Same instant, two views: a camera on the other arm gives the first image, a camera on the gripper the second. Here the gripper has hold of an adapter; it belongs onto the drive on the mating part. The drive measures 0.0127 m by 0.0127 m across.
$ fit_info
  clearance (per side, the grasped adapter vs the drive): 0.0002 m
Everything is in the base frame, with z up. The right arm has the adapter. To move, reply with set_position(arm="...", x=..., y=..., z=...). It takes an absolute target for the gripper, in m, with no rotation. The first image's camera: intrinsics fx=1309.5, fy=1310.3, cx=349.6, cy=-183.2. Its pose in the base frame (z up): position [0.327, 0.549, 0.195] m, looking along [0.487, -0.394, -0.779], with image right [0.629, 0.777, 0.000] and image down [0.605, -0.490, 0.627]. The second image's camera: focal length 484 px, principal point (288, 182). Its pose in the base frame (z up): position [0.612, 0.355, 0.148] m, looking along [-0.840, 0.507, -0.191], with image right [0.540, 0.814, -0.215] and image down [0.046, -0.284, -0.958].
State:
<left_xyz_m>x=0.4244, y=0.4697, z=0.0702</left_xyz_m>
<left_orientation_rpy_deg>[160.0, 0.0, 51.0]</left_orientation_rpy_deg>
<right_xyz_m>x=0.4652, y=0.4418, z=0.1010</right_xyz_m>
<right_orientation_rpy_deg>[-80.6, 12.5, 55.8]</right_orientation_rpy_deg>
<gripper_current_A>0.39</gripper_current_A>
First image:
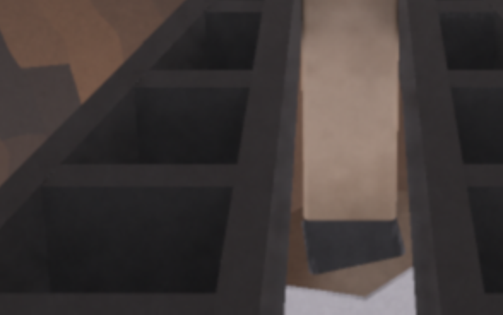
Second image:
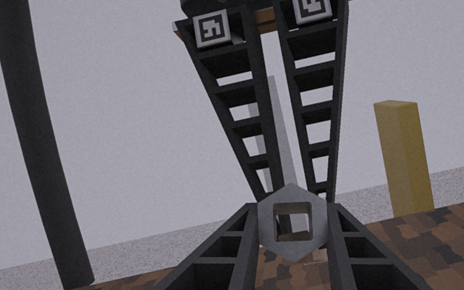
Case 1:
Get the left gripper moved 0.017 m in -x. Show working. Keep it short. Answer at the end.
Now at x=0.4244, y=0.4697, z=0.0702
Move by x=-0.0170, y=0.0000, z=0.0000
x: 0.4244 - 0.0170 = 0.4074
y: 0.4697 + 0.0000 = 0.4697
z: 0.0702 + 0.0000 = 0.0702
Answer: set_position(arm="left", x=0.4074, y=0.4697, z=0.0702)
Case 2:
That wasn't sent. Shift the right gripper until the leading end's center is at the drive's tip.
set_position(arm="right", x=0.4656, y=0.4411, z=0.0935)
